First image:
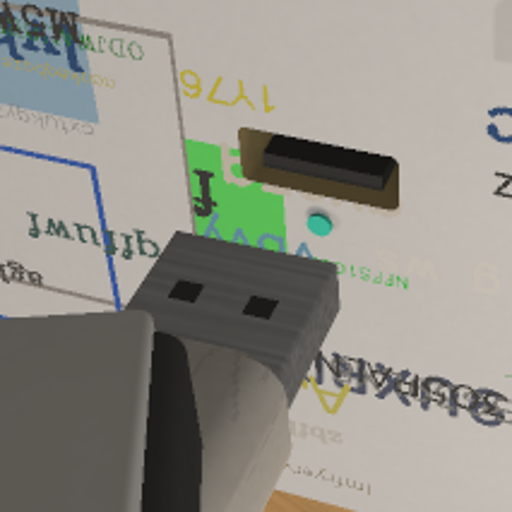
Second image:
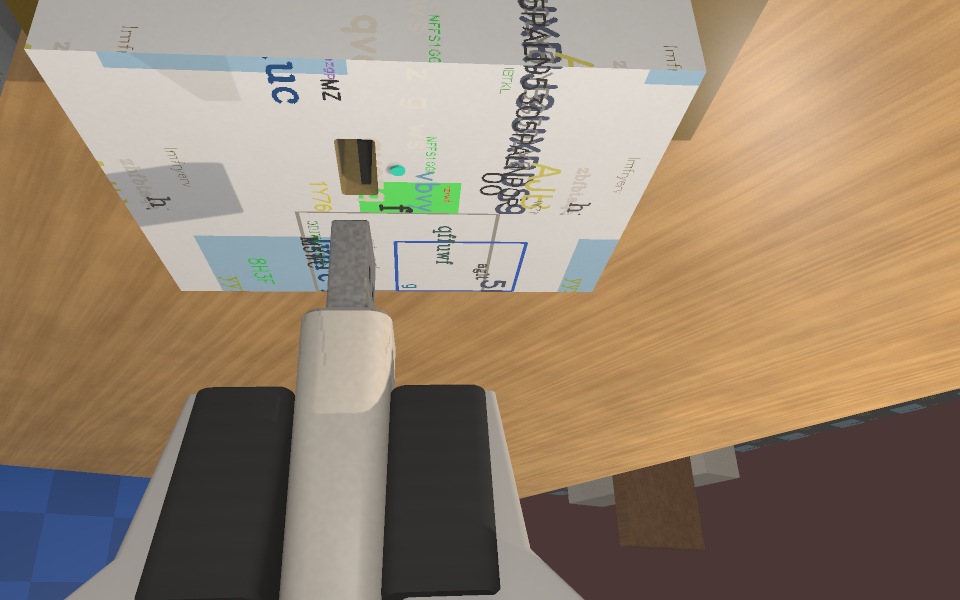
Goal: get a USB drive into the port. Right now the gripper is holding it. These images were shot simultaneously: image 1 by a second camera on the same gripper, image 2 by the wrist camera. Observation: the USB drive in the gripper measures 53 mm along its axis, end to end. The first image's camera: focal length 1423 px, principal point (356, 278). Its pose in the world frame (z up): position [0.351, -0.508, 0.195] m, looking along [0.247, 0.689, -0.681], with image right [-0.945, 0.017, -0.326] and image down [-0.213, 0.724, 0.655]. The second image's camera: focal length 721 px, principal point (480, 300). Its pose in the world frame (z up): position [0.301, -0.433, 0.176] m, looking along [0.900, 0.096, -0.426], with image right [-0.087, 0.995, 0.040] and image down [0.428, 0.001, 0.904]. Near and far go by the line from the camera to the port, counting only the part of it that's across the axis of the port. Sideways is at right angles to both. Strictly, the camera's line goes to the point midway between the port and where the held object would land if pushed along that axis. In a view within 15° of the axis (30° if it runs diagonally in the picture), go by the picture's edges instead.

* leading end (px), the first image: (258, 268)
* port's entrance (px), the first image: (318, 168)
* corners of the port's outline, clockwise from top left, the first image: (237, 125), (398, 158), (398, 212), (242, 179)
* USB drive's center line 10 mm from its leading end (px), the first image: (200, 368)
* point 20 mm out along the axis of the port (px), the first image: (212, 353)
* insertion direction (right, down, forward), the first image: [0.33, -0.66, 0.68]
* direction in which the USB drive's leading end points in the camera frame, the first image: [0.33, -0.65, 0.69]
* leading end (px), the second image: (354, 243)
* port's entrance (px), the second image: (357, 168)
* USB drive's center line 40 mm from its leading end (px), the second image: (339, 578)
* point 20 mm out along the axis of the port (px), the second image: (352, 303)
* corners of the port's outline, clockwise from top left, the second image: (333, 138), (374, 139), (378, 195), (341, 194)
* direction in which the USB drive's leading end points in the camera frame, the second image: [-0.03, -0.91, 0.42]
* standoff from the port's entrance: 11 mm
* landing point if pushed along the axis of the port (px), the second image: (357, 169)
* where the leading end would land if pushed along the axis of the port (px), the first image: (315, 168)

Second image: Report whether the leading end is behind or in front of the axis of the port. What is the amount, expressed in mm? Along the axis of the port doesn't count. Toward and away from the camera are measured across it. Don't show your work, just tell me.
0 mm

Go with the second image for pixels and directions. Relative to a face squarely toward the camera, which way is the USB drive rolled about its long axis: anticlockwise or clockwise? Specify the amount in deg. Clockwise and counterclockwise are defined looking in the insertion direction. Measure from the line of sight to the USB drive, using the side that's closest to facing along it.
anticlockwise, 6.7°

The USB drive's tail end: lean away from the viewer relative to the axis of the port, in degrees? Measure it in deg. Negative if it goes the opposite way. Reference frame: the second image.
+0.2

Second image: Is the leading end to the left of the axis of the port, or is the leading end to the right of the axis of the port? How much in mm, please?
0 mm

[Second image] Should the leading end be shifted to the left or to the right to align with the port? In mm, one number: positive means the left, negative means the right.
0

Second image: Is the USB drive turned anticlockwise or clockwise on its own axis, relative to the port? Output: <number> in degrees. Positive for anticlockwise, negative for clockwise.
+1.5
